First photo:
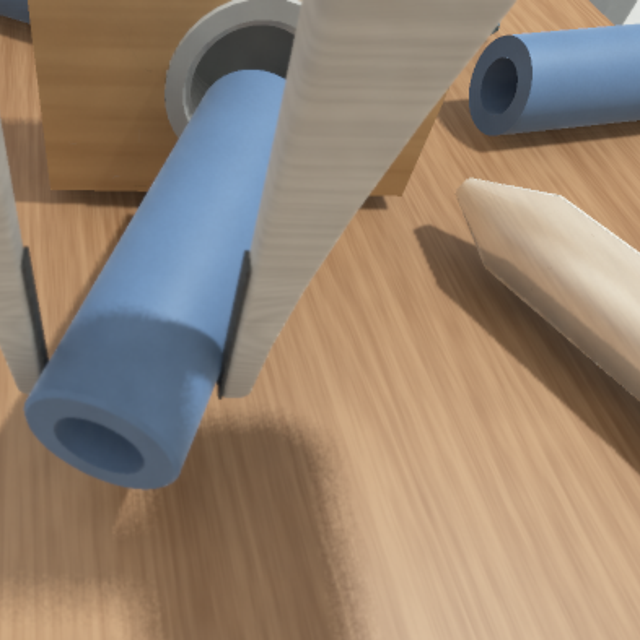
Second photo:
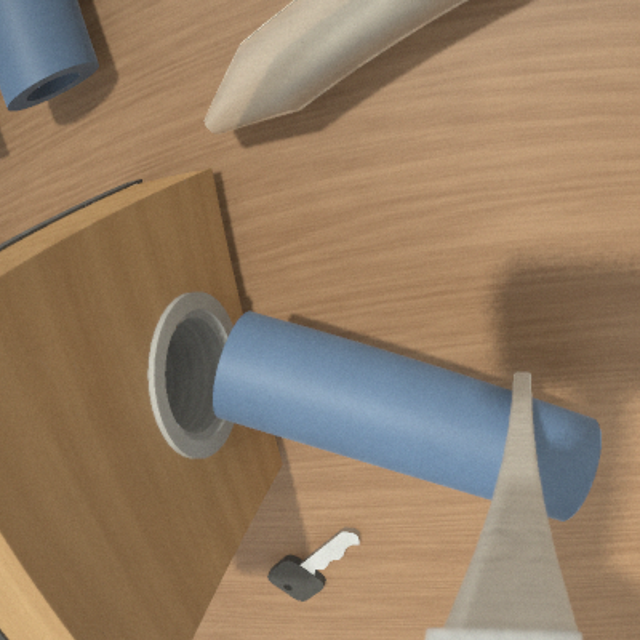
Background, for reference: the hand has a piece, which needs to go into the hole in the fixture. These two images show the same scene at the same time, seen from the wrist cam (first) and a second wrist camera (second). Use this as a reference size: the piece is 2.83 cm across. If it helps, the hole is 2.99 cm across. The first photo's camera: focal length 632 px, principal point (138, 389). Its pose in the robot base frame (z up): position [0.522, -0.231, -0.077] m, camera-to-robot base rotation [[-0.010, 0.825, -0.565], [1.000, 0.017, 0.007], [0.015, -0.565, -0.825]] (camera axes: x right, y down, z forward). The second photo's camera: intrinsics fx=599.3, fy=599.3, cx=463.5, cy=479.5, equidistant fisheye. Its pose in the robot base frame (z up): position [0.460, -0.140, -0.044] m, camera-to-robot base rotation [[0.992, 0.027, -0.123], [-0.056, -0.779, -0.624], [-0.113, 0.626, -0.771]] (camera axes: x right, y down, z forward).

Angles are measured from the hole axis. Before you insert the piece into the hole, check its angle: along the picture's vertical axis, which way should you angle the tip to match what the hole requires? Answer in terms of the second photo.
Down

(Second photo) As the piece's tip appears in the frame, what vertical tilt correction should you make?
Tip tilted down

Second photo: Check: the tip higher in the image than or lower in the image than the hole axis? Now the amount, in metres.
0.0022 m higher

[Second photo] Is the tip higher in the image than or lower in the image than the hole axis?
Higher

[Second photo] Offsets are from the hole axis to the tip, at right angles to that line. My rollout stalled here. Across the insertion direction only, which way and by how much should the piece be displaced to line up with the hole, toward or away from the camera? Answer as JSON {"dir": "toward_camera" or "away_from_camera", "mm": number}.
{"dir": "toward_camera", "mm": 3.5}

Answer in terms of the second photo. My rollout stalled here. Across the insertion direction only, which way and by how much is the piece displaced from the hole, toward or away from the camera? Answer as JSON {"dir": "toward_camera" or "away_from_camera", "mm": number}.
{"dir": "away_from_camera", "mm": 3.5}

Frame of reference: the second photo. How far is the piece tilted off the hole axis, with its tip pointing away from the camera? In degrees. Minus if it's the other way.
-12
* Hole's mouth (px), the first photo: (252, 93)
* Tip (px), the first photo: (254, 127)
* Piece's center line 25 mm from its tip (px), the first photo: (222, 192)
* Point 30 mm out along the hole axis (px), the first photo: (265, 170)
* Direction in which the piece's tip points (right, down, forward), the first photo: [0.37, -0.78, 0.50]
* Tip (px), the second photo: (235, 364)
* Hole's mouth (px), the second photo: (202, 374)
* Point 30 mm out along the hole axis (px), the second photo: (309, 370)
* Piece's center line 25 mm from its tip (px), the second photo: (326, 391)
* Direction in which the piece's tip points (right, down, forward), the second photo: [-0.95, -0.29, -0.13]
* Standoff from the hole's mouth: 0.0080 m
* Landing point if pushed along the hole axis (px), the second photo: (209, 366)
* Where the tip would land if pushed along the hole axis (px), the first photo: (251, 108)

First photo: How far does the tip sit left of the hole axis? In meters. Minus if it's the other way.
0.0010

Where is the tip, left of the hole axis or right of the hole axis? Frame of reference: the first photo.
Left
